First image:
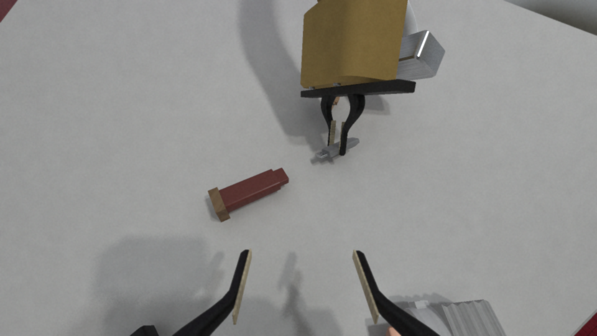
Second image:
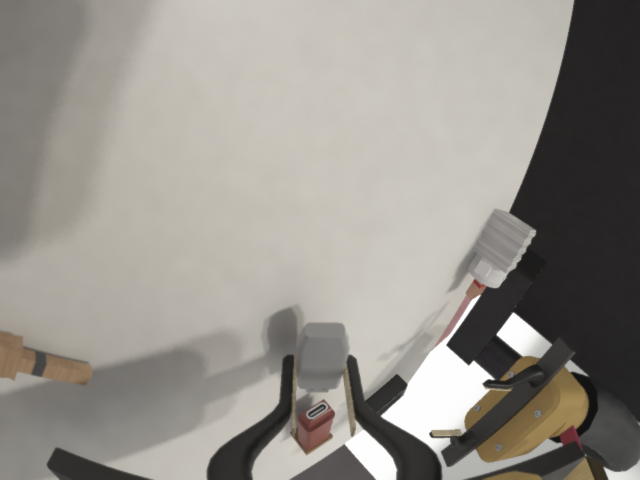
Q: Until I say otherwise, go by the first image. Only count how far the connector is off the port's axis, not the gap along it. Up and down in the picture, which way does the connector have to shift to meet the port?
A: Down

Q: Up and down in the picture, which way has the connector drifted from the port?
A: Up
